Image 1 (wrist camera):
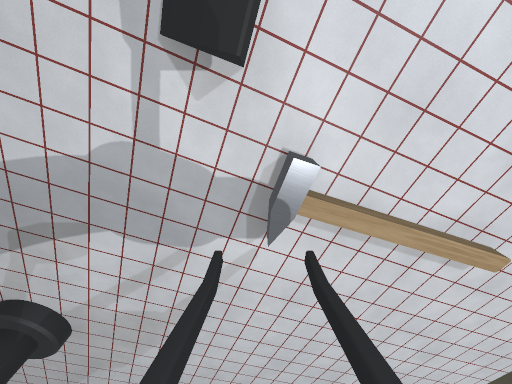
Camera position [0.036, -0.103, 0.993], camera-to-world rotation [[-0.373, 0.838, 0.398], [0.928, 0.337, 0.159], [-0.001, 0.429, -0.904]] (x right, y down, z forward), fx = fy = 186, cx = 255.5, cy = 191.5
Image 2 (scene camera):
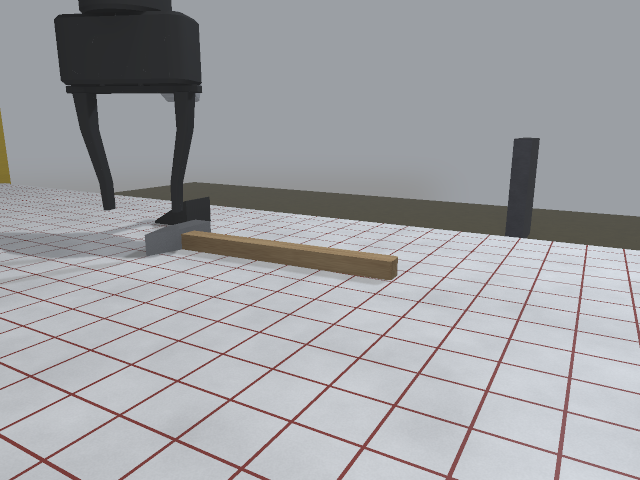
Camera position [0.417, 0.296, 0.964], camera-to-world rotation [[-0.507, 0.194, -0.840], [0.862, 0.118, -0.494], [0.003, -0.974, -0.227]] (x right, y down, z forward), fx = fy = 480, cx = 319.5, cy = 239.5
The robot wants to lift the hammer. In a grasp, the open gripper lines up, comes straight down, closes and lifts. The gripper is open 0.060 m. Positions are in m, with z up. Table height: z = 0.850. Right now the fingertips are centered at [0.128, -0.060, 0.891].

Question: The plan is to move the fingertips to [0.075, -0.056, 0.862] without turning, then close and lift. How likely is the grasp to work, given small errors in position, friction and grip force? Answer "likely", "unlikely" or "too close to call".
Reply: likely
